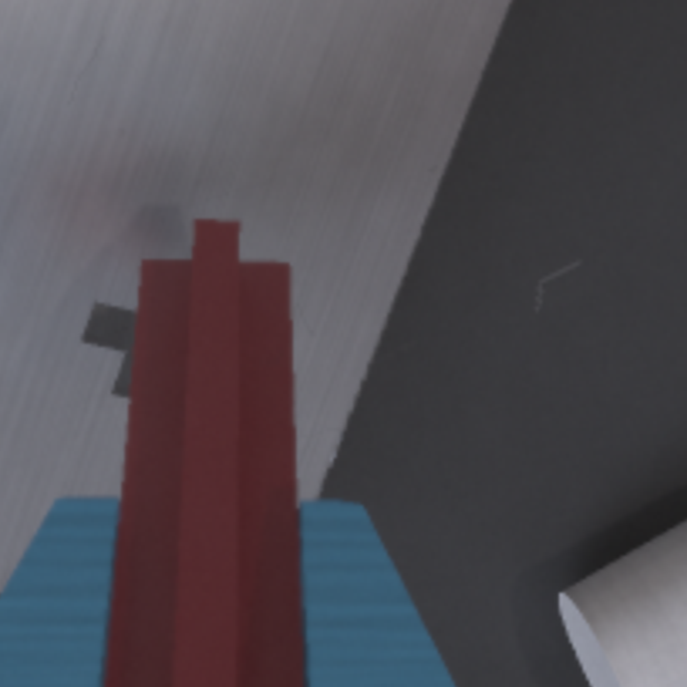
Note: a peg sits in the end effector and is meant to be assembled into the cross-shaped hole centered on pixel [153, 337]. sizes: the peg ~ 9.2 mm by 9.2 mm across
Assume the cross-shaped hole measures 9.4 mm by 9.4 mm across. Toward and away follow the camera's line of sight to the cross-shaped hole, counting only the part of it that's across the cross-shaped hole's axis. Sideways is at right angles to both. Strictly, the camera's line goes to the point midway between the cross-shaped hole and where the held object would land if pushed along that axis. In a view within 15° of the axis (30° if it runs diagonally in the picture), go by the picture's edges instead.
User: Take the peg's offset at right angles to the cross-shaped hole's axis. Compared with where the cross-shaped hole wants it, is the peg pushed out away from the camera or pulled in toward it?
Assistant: Pulled in
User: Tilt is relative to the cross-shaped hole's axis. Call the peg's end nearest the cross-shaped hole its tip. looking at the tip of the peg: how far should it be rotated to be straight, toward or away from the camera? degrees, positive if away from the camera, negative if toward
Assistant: +12°
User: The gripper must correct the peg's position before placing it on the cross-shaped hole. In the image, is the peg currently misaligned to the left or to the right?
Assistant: To the right
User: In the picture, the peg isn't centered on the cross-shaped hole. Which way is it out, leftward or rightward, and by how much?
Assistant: Rightward, 5 mm
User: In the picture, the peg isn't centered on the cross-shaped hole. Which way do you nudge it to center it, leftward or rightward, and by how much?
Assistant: Leftward, 5 mm
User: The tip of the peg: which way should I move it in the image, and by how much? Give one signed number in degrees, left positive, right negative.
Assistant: 18°
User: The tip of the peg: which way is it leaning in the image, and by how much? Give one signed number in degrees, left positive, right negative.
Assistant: -18°
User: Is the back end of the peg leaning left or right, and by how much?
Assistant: Left, 18°
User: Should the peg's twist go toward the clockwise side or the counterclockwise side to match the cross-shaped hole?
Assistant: clockwise
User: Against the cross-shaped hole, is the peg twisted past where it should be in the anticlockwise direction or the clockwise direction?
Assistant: anticlockwise
